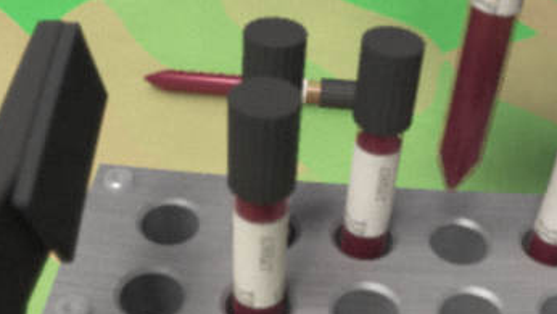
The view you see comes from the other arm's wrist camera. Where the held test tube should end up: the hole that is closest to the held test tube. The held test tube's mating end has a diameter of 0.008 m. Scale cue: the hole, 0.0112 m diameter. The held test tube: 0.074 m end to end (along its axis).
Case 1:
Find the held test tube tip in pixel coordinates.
(450, 189)
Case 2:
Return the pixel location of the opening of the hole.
(459, 240)
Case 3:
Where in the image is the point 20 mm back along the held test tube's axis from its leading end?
(473, 94)
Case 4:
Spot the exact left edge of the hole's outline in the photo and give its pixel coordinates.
(431, 233)
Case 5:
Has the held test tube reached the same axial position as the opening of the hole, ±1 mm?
no
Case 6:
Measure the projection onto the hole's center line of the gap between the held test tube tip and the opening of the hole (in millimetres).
14.1
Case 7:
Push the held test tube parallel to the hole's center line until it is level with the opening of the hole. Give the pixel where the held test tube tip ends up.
(436, 246)
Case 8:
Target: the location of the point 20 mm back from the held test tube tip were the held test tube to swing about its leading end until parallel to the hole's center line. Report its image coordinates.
(472, 93)
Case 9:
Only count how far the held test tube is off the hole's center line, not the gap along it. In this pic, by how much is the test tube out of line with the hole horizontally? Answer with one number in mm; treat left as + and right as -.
+4.0 mm
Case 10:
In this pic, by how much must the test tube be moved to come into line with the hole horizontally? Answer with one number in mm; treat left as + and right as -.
-4.0 mm
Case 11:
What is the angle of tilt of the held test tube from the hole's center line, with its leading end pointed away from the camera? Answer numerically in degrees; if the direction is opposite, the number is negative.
+1
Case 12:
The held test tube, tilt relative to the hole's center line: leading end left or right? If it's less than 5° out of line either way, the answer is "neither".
neither
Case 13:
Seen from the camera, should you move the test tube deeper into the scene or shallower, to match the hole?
Deeper
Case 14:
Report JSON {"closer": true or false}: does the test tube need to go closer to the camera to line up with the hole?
{"closer": false}
